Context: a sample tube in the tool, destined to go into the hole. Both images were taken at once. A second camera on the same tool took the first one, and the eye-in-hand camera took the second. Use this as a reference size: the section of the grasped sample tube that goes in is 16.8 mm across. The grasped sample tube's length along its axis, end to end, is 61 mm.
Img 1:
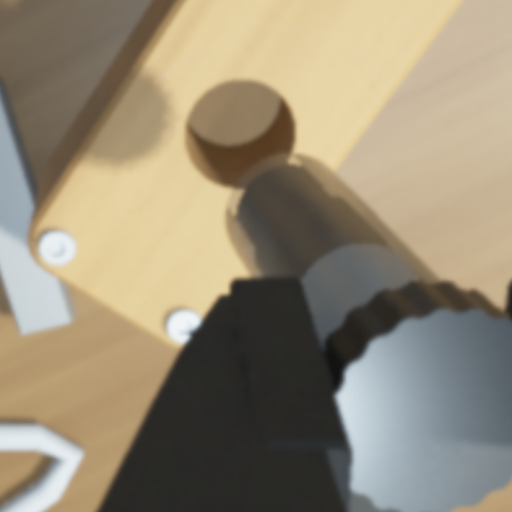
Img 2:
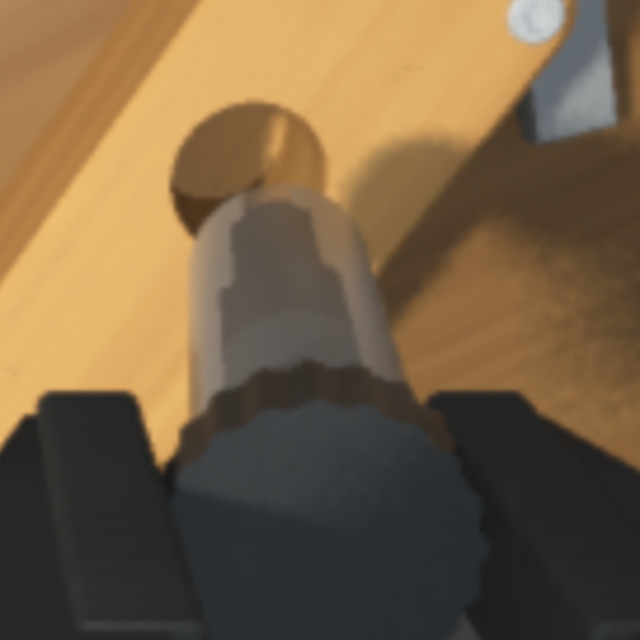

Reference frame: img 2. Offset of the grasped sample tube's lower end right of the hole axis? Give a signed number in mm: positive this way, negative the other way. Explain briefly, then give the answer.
Tip at (277, 268), hole at (248, 180)
Gap along the axis ≈ 37.0 mm
Pushed straight in, it lands at (218, 174)
Its miss has a component of 31.1 px left
Scale that way ≈ 8.75 px/mm
Offset = 31.1 / 8.75 = 3.6 mm
Answer: -3.6

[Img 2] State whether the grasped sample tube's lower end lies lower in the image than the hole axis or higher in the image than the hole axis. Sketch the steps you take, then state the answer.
Tip at (277, 268), hole at (248, 180)
Gap along the axis ≈ 37.0 mm
Pushed straight in, it lands at (218, 174)
Its miss has a component of 6.3 px up in the image
Scale that way ≈ 8.67 px/mm
Offset = 6.3 / 8.67 = 0.7 mm
Answer: higher

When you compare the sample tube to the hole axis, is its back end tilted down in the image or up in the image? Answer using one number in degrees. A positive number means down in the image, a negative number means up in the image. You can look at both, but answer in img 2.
1
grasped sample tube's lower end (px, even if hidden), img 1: (284, 212)
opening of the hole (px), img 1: (240, 135)
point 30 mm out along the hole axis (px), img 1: (254, 191)
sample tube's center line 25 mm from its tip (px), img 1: (335, 277)
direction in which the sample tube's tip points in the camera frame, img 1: [-0.14, -0.41, 0.90]
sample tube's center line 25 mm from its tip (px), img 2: (290, 359)
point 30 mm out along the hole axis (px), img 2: (299, 255)
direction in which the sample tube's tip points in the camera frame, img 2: [0.14, -0.42, 0.90]
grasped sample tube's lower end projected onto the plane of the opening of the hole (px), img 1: (262, 139)
